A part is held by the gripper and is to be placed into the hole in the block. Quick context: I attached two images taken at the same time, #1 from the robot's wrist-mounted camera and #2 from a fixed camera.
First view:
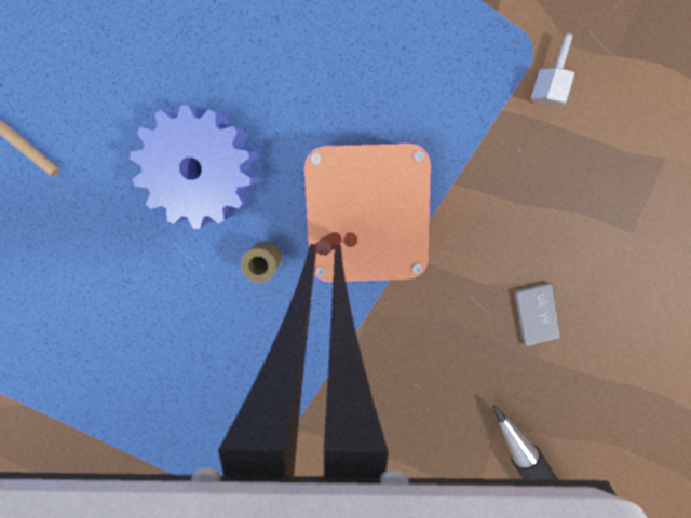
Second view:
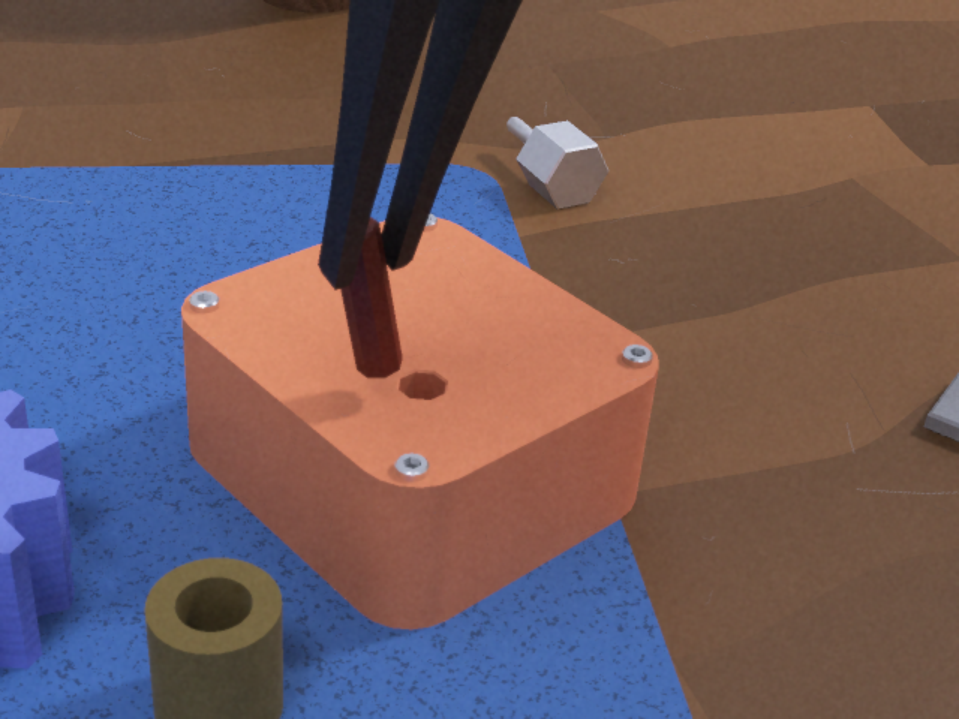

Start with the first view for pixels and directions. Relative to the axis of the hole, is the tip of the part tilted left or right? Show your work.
Tip at (335, 239)
20 mm back along its center line: (326, 245)
If it were straight, that would be at (334, 247)
The difference has a component of 8.3 px left
At about 2.32 px/mm, that's 8.3 / 2.32 = 3.6 mm
Its rear end leans asin(3.6 / 20) = 10° that way, so its tip points right
Answer: Right

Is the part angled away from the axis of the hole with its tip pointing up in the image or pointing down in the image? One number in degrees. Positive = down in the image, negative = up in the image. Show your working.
Tip at (335, 239)
20 mm back along its center line: (326, 245)
If it were straight, that would be at (334, 247)
The difference has a component of 2.2 px up in the image
At about 2.27 px/mm, that's 2.2 / 2.27 = 1.0 mm
Its rear end leans asin(1.0 / 20) = 3° that way, so its tip points down in the image
Answer: 3

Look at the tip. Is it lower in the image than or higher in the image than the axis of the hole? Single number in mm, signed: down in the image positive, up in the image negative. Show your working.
Tip at (335, 239), hole at (350, 239)
Gap along the axis ≈ 5.6 mm
Pushed straight in, it lands at (335, 236)
Its miss has a component of 3.0 px up in the image
Scale that way ≈ 1.99 px/mm
Offset = 3.0 / 1.99 = 1.5 mm
Answer: -1.5
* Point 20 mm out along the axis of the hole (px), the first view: (351, 248)
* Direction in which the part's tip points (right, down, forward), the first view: [0.17, -0.19, 0.97]
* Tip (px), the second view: (380, 366)
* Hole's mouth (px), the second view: (422, 384)
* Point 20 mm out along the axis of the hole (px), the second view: (428, 276)
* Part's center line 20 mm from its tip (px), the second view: (360, 260)
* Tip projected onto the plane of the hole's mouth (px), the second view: (379, 395)

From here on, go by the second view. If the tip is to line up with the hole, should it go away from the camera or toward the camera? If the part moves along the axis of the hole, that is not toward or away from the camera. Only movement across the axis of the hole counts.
Away

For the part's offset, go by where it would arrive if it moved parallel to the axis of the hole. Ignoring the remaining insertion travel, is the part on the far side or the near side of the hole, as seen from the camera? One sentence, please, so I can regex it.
It is on the near side.
